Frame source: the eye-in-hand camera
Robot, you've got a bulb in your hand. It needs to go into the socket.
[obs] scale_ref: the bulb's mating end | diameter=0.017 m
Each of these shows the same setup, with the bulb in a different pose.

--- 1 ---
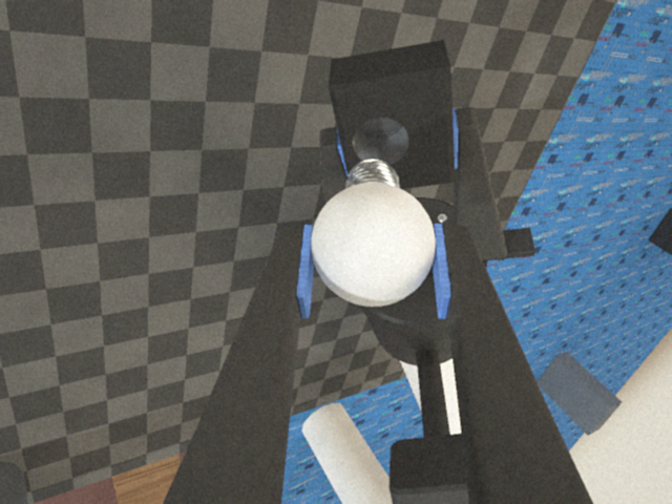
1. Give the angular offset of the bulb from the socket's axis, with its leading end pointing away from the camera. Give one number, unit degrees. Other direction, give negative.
11
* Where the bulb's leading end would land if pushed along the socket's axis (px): [372, 160]

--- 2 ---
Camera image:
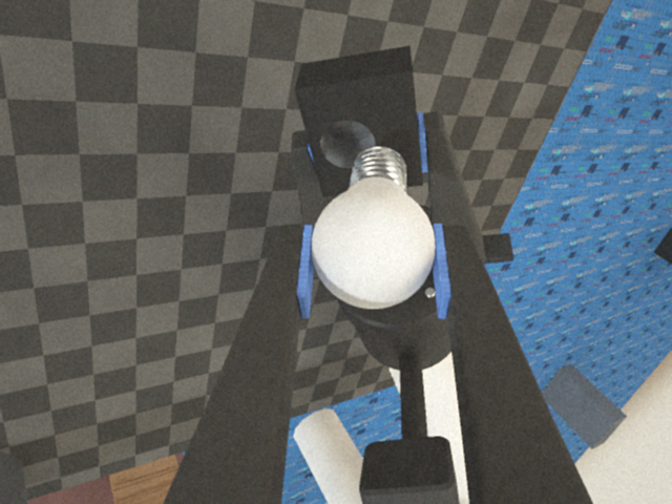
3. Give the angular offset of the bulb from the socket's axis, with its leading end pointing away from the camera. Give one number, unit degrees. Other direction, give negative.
0
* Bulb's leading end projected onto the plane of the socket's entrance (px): [379, 145]

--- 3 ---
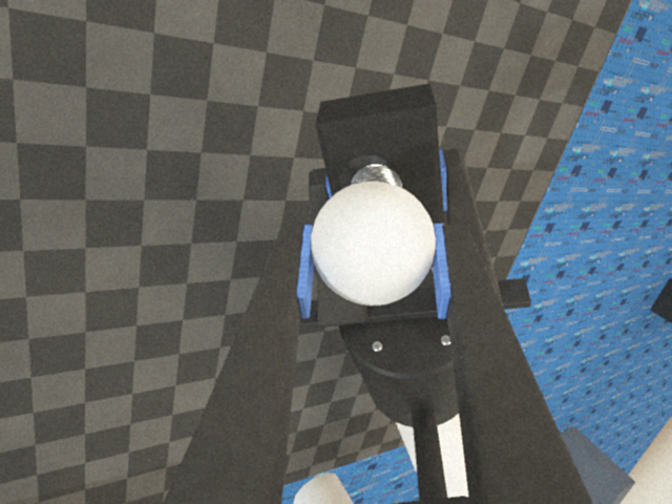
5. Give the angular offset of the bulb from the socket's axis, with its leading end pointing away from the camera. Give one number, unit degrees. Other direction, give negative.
7
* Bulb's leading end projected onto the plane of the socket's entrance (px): [375, 182]

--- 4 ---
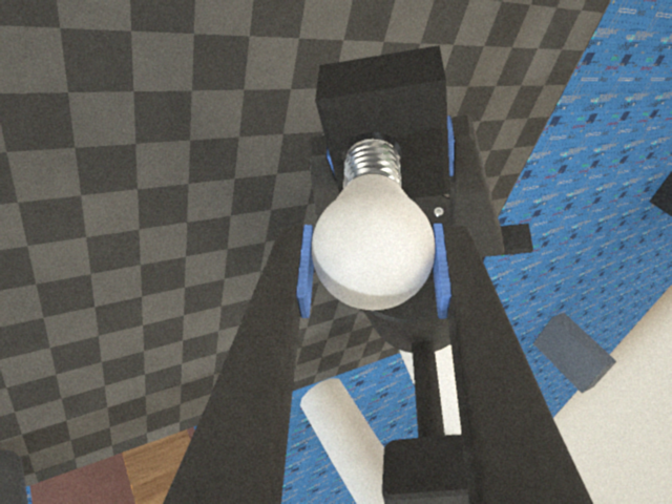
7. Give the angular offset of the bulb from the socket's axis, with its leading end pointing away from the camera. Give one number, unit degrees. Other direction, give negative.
0
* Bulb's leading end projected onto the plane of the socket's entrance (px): [372, 156]

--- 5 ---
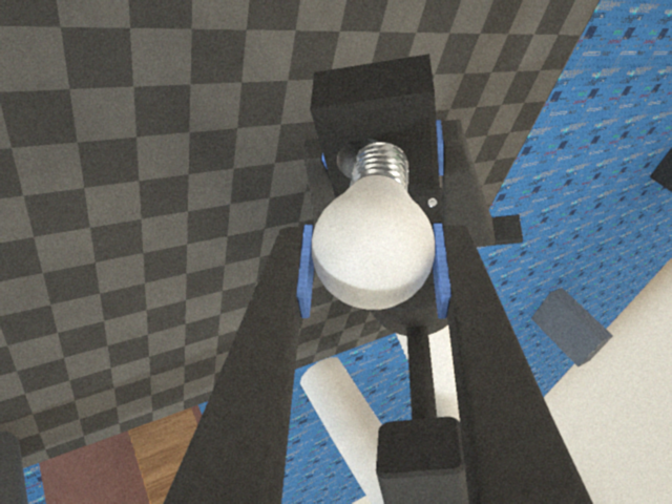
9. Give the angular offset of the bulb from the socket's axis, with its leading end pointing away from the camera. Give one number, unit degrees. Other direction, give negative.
6
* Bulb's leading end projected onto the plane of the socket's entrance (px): [380, 150]

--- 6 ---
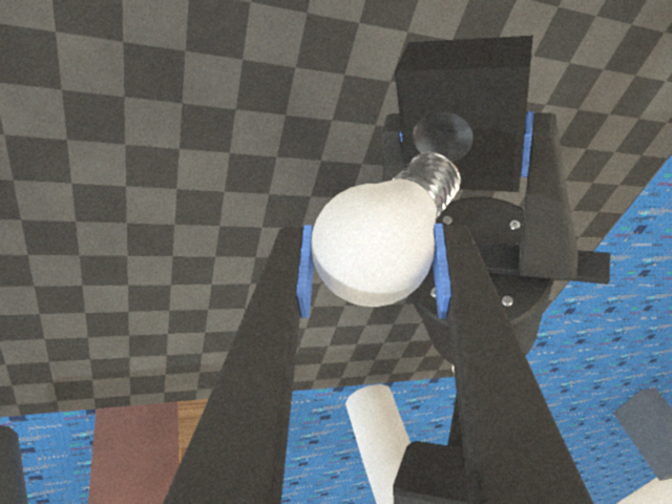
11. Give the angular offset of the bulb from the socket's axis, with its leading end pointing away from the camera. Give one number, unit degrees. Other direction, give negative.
0
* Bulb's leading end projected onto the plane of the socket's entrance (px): [441, 154]

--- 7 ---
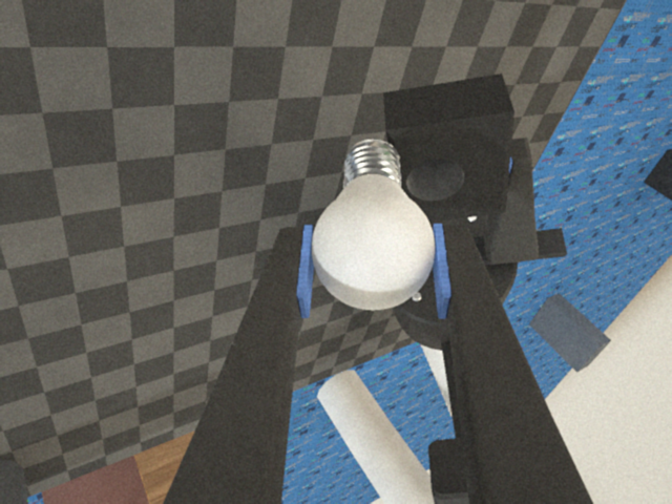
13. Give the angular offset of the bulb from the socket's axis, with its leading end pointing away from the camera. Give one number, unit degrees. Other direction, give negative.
2
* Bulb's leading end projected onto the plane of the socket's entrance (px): [372, 158]

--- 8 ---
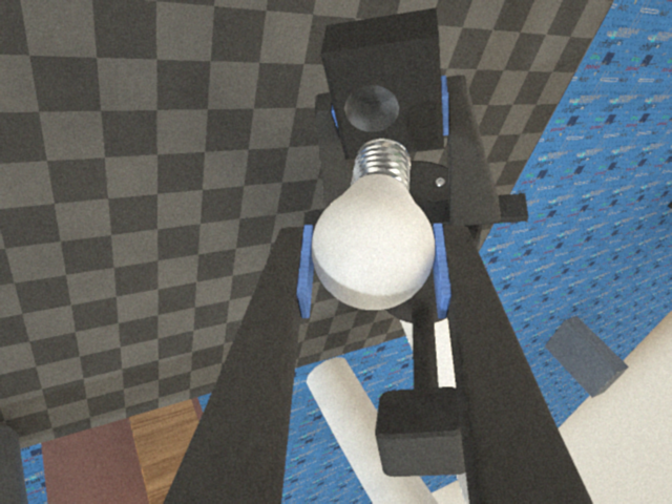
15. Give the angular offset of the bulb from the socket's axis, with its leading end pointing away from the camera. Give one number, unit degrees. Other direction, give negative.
0
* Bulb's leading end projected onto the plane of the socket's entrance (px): [384, 112]
